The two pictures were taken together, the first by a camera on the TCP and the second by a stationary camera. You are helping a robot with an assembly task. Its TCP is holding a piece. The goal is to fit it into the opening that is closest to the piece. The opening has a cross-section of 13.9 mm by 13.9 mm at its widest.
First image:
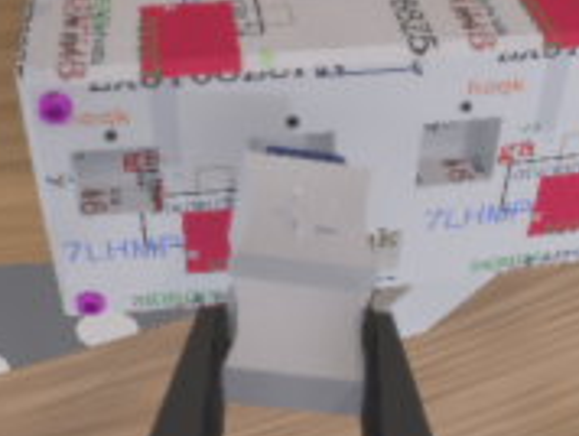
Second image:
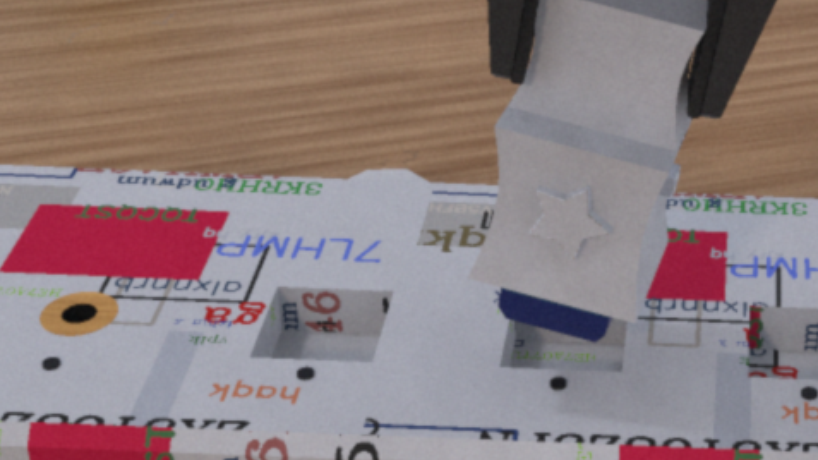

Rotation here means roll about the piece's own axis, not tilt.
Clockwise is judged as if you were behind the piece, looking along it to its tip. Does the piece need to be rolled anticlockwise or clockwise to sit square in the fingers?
Anticlockwise
